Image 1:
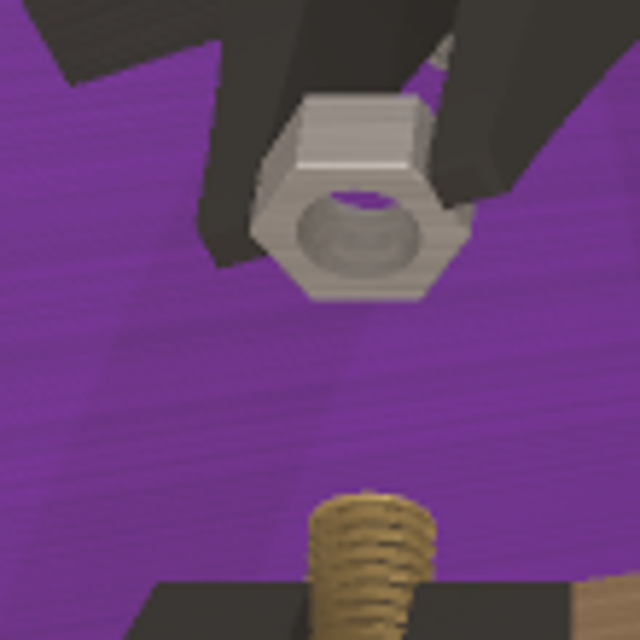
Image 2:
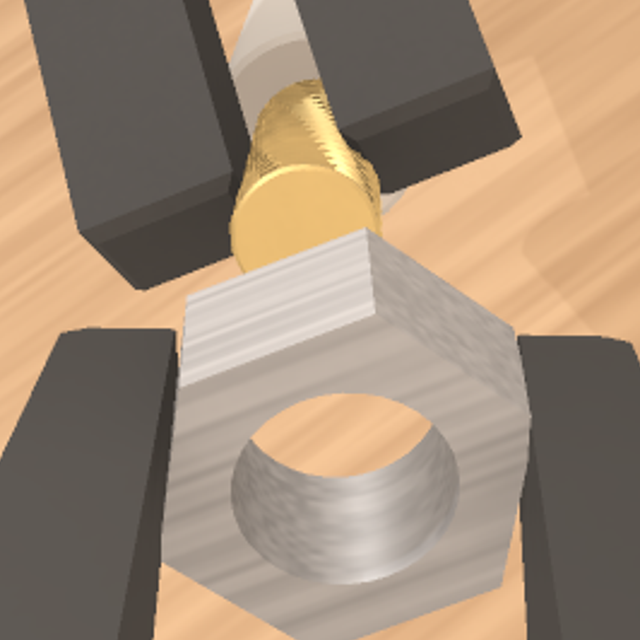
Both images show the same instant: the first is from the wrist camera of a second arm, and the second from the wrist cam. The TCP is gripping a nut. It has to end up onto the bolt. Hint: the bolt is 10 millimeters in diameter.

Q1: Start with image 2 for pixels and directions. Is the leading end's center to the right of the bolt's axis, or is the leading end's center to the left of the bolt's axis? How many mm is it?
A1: 2.5 mm right

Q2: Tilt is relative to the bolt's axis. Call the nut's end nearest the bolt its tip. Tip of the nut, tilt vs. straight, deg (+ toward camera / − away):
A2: 10.5°

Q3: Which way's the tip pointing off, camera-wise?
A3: Toward the camera.
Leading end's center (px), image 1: [359, 235]
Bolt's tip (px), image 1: [372, 520]
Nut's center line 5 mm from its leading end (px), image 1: [364, 194]
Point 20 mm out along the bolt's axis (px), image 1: [383, 299]
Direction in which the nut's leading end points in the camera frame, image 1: [-0.03, 0.80, -0.60]
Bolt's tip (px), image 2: [305, 237]
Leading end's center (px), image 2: [339, 389]
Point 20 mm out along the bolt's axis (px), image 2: [294, 345]
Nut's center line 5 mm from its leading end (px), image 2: [342, 447]
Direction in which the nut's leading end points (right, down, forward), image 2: [-0.08, -0.41, 0.91]
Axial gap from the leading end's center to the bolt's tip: 26.8 mm
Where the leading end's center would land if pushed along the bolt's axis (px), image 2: [344, 235]
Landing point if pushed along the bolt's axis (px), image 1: [342, 525]
